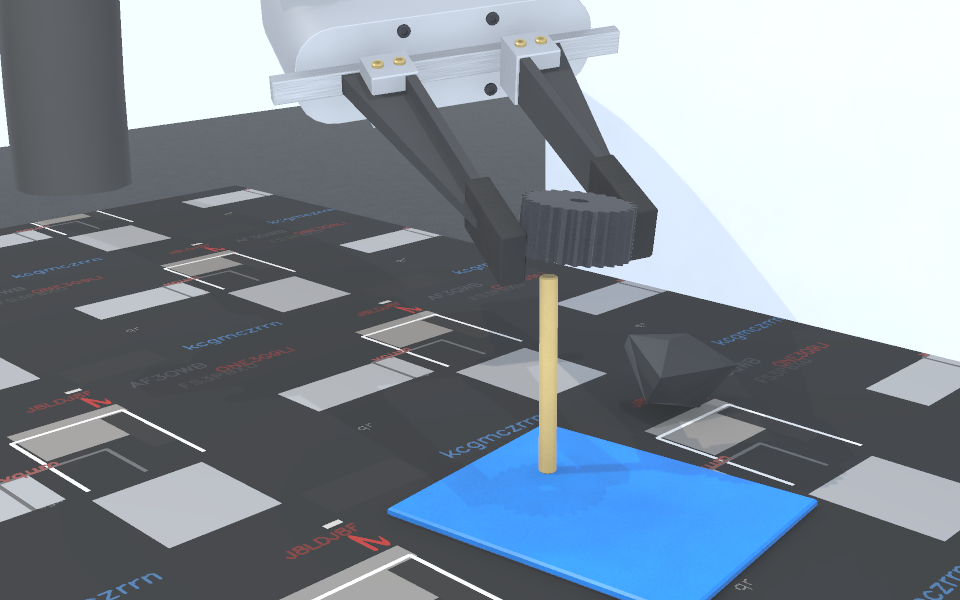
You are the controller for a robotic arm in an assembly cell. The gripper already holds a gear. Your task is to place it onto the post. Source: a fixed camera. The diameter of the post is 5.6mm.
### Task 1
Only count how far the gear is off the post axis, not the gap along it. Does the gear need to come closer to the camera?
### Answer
Yes.
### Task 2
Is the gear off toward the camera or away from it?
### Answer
away
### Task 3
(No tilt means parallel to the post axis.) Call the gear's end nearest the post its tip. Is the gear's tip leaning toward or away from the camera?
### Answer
It's leaning toward the camera.
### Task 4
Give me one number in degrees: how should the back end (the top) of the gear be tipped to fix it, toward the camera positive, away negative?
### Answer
+3°
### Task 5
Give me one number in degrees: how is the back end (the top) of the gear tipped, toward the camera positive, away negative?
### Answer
-3°
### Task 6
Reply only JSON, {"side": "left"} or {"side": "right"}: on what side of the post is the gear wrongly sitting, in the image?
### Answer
{"side": "right"}
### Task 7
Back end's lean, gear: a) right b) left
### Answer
a
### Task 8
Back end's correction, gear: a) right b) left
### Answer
b
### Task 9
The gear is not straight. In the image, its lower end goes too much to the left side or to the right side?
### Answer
left
